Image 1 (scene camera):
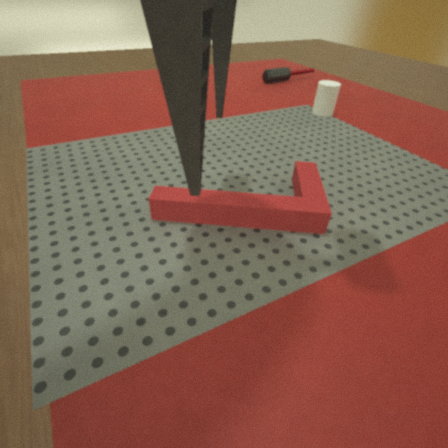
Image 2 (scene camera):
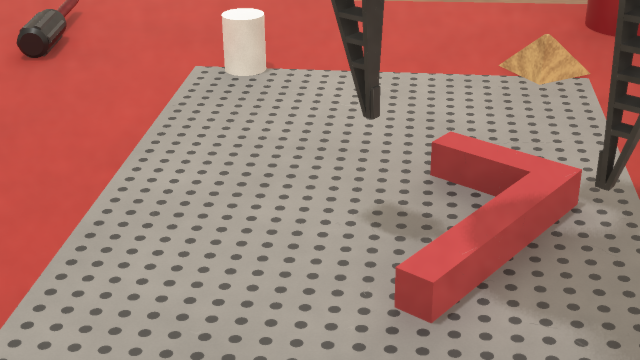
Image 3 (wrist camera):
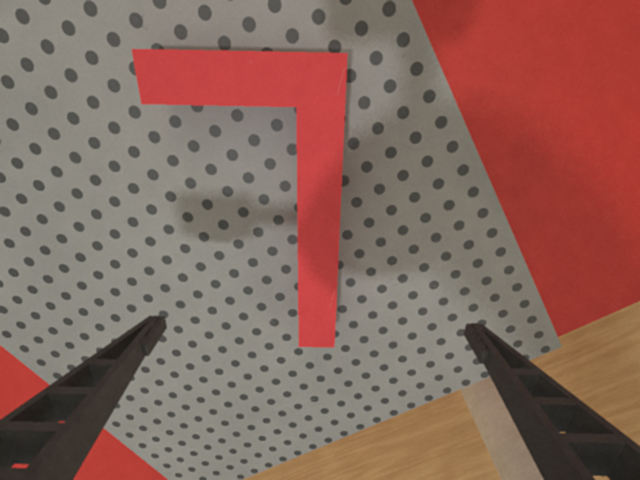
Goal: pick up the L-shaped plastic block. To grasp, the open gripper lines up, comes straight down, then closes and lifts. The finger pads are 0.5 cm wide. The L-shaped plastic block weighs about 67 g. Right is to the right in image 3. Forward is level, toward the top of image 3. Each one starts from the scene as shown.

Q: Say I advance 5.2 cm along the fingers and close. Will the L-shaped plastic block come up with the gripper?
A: Yes

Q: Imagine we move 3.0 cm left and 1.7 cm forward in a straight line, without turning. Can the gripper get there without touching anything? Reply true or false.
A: true

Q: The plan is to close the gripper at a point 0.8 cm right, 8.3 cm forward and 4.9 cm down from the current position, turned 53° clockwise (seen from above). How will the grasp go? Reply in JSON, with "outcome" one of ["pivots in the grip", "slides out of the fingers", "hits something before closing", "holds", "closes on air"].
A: {"outcome": "slides out of the fingers"}

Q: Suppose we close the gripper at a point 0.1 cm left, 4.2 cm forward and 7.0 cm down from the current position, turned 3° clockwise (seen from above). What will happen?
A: A finger hits the table on the way in.

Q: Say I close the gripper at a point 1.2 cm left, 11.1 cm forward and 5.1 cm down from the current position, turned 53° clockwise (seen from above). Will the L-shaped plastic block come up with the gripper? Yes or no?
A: No

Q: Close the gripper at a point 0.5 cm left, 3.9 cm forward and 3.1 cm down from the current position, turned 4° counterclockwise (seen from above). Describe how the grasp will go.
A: The fingers miss it, and close on air.

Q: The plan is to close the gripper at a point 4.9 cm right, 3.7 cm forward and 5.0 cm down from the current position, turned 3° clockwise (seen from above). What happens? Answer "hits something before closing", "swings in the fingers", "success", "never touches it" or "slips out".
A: hits something before closing

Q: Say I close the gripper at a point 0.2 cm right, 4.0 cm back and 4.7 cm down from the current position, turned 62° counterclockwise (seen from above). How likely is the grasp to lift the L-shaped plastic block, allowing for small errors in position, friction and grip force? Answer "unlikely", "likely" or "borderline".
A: unlikely

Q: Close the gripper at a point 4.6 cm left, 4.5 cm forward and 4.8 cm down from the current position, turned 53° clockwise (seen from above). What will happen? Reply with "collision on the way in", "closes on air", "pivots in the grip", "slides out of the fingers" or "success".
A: collision on the way in

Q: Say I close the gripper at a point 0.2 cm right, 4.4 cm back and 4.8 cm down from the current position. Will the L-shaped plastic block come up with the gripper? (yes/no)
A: yes

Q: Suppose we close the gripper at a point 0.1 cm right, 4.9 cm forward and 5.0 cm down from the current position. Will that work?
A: Yes.

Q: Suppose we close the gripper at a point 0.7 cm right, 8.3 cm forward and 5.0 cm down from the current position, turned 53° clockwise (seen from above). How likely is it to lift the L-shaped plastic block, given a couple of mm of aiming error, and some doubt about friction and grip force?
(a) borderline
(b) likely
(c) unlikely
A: c
